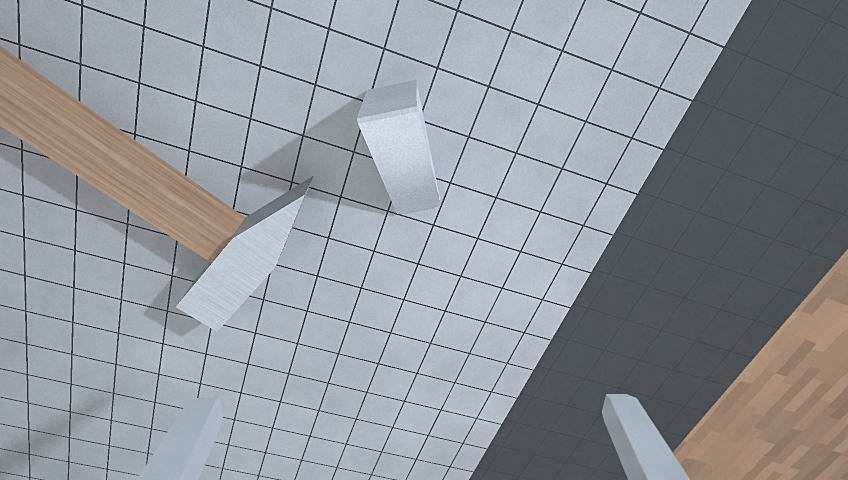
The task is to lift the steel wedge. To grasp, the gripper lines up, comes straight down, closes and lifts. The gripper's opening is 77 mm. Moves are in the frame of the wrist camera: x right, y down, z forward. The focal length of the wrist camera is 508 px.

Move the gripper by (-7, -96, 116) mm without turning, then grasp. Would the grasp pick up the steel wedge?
Yes.

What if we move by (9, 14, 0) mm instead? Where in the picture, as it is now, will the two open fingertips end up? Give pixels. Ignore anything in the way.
(267, 478) and (649, 473)

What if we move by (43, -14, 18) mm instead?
(433, 321) and (756, 320)
